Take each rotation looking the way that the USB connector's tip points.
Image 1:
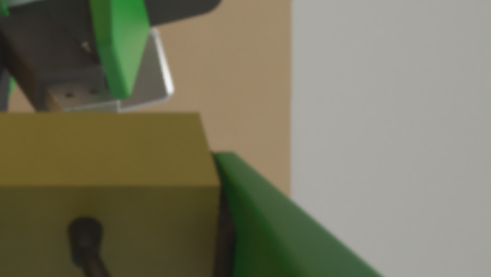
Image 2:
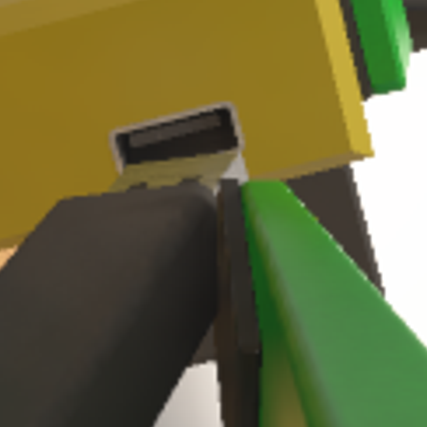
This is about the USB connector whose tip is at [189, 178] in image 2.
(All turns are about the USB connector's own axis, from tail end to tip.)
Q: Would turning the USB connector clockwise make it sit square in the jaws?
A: Yes

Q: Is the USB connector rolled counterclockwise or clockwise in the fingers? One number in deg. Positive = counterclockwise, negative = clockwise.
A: 17
